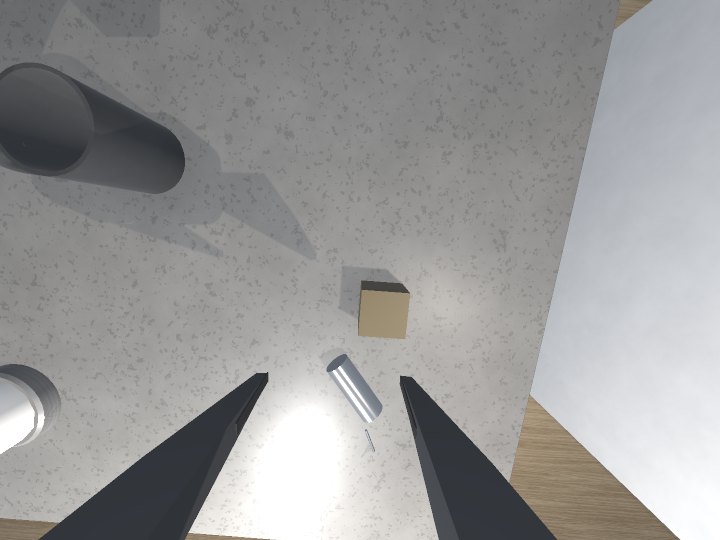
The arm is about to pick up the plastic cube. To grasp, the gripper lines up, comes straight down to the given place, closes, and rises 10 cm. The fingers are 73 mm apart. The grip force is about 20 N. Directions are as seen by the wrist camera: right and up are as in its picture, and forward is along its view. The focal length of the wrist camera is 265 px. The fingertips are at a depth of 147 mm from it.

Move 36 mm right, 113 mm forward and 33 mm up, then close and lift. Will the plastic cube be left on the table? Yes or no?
No

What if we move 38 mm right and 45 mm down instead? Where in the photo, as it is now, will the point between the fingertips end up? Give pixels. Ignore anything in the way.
(403, 458)

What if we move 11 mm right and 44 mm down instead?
(354, 458)

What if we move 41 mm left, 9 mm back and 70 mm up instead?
(253, 250)

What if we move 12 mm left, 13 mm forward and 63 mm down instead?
(316, 474)
